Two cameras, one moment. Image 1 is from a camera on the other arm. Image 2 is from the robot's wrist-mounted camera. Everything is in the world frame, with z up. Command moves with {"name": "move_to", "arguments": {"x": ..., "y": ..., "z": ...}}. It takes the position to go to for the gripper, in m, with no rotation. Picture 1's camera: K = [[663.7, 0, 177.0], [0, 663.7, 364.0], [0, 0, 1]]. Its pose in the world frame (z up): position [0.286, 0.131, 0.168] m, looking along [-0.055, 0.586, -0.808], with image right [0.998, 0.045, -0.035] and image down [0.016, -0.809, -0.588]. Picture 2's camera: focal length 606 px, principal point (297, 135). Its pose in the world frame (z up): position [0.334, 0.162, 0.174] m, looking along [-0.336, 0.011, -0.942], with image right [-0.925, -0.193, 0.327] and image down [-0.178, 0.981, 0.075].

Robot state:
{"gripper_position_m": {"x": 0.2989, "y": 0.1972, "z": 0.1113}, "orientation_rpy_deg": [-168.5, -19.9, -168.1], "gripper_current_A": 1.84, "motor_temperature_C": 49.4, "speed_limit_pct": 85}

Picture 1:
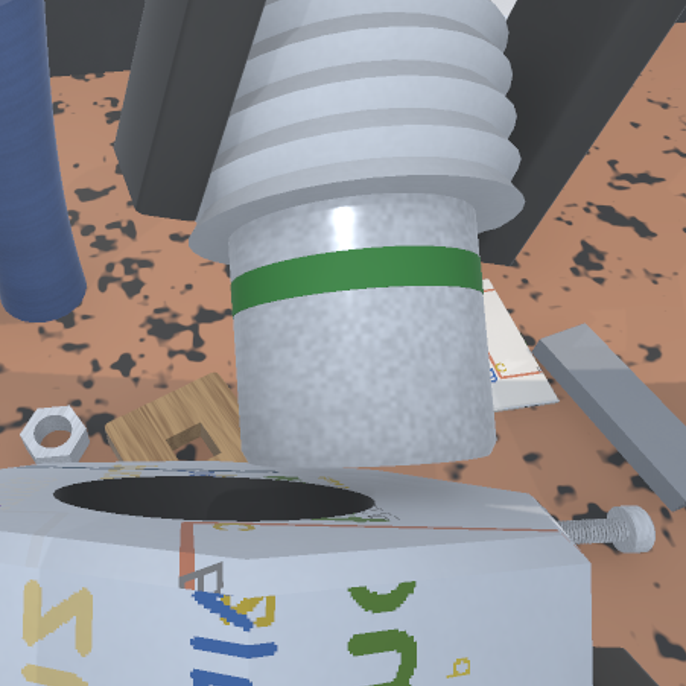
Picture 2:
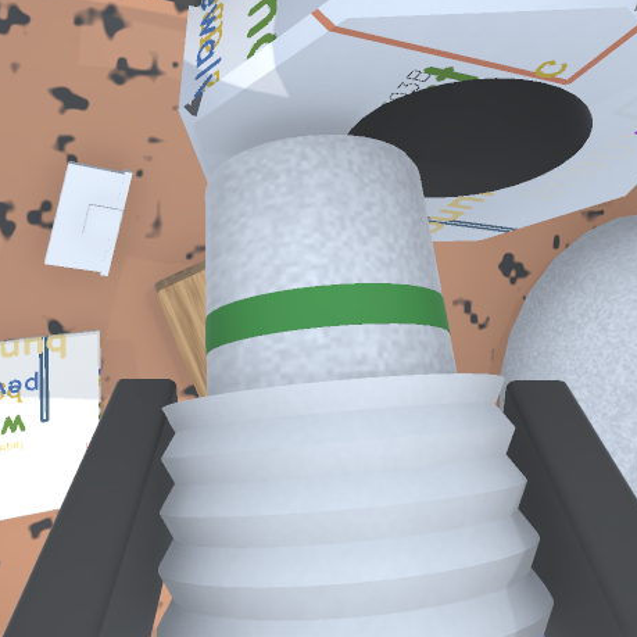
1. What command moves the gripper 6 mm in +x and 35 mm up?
{"name": "move_to", "arguments": {"x": 0.3049, "y": 0.1972, "z": 0.1463}}
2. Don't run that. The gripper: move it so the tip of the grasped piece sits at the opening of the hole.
{"name": "move_to", "arguments": {"x": 0.2813, "y": 0.1890, "z": 0.1179}}
